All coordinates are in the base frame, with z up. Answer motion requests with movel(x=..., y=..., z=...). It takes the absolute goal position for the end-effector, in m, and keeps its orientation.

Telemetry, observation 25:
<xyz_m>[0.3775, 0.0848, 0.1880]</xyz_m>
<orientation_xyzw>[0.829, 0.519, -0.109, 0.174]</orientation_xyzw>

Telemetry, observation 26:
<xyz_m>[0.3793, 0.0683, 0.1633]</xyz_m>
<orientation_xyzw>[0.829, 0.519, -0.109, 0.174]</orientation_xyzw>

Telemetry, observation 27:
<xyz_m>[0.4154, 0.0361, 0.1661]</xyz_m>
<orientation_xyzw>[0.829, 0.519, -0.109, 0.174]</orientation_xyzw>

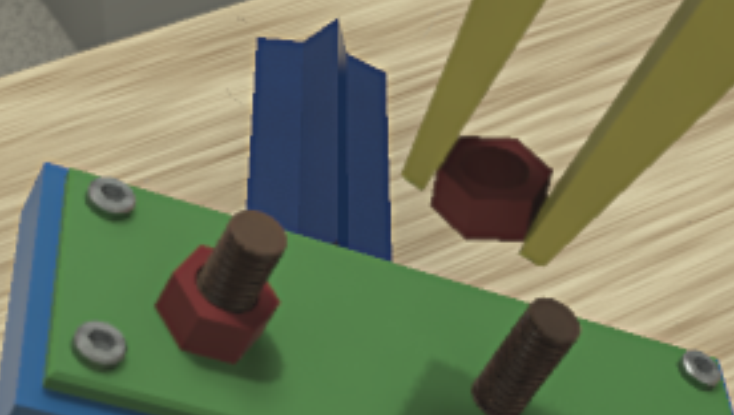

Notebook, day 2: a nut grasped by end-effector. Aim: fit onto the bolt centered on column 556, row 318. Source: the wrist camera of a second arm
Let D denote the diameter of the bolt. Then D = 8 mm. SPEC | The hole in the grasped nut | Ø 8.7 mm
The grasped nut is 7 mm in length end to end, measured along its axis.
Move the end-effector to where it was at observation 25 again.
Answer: movel(x=0.3775, y=0.0848, z=0.1880)

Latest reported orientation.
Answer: [0.829, 0.519, -0.109, 0.174]
